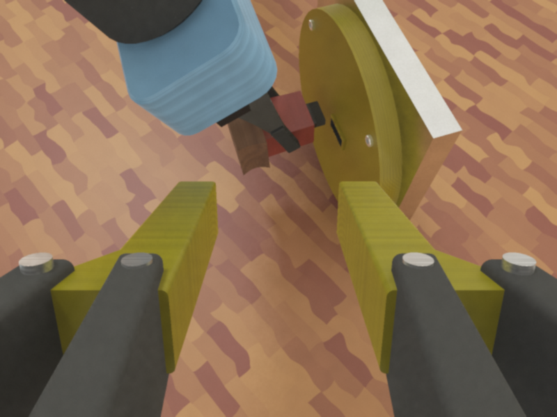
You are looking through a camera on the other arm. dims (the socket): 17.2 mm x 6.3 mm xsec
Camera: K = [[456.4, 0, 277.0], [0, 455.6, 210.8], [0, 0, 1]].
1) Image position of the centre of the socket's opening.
(336, 132)

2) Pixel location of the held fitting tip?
(321, 112)

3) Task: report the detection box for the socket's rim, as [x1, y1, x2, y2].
[330, 117, 342, 147]

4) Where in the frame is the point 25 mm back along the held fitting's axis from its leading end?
(281, 123)

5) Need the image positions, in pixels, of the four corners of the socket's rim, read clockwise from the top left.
(331, 117), (342, 140), (340, 147), (330, 124)

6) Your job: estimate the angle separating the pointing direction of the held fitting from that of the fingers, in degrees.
68.2°

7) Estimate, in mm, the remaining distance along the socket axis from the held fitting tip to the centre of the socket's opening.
3.3 mm

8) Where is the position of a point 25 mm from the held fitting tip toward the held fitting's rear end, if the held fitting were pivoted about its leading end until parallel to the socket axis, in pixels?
(281, 123)

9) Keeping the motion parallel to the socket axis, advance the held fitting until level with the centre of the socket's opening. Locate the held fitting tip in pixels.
(326, 111)

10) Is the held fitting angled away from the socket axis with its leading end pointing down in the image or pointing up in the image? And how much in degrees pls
Up, 0.9°

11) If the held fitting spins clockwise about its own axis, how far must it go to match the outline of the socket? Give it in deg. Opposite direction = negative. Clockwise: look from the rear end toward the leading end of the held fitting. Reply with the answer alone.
-1.5

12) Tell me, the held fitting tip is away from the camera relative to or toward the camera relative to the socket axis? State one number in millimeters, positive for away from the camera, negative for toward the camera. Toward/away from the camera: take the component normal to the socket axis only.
8.3

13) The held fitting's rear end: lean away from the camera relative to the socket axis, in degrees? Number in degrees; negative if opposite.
2.6

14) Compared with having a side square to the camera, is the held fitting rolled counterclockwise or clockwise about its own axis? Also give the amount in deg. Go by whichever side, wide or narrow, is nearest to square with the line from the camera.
Counterclockwise, 34.2°
